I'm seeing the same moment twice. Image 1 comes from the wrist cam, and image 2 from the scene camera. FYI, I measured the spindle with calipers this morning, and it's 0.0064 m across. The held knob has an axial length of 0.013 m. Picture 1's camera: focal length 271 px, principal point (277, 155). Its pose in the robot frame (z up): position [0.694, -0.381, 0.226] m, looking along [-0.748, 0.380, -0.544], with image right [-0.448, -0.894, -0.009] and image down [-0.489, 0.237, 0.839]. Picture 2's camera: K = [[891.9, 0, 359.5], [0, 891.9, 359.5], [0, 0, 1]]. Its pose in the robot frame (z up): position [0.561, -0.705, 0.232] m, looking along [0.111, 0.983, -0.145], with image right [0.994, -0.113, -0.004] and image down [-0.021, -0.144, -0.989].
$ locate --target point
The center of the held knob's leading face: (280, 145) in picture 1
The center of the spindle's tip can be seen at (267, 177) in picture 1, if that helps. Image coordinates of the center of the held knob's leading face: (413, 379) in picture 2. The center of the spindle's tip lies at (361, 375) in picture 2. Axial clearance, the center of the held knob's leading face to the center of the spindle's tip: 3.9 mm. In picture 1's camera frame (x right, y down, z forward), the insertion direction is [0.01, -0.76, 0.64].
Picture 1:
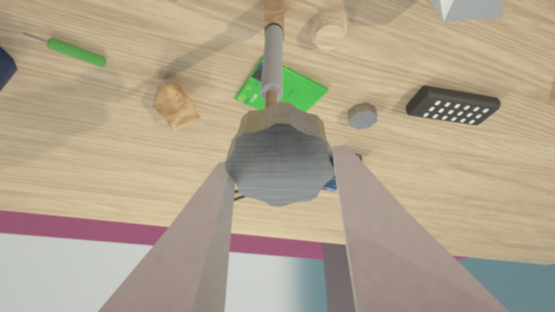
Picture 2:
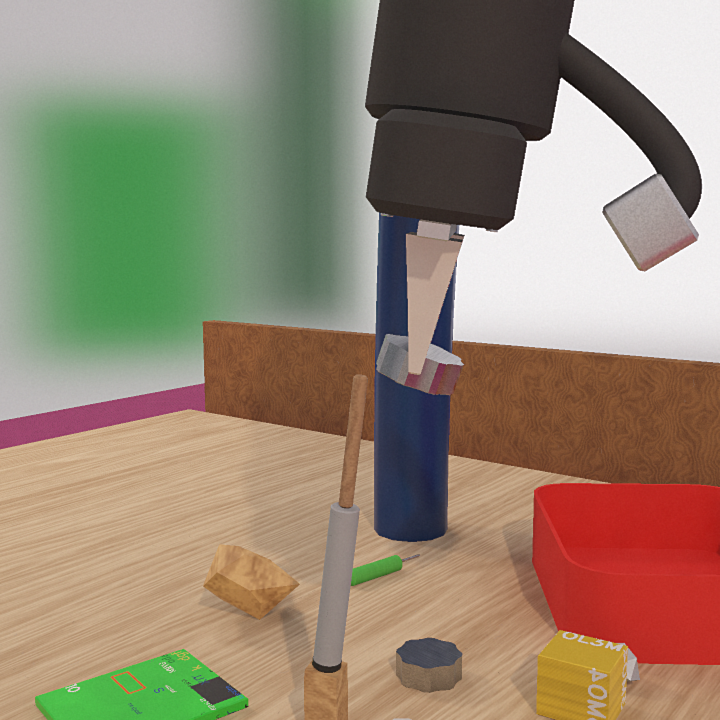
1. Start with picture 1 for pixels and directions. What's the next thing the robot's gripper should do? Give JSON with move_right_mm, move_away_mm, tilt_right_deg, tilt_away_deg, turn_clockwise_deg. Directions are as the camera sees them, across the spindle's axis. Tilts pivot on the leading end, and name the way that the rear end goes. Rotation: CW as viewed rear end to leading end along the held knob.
{"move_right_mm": -4.7, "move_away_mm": 25.0, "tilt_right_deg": 2, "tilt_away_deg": 12, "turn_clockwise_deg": 0}
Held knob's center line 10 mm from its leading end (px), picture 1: (279, 163)
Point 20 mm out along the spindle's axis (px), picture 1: (266, 220)
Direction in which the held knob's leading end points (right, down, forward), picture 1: [0.04, -0.62, 0.79]
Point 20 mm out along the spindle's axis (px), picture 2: (366, 329)
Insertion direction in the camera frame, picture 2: [-0.12, 0.98, 0.18]
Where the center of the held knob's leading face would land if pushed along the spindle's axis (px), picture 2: (412, 388)
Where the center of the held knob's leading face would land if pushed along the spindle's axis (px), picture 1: (280, 137)

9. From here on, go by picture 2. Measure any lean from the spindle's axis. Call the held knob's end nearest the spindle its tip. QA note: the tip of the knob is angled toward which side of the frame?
Left

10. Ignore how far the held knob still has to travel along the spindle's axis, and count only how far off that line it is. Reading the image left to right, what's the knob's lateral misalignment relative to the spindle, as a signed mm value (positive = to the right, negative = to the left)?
+22 mm

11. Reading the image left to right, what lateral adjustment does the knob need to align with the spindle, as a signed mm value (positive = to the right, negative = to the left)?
-22 mm
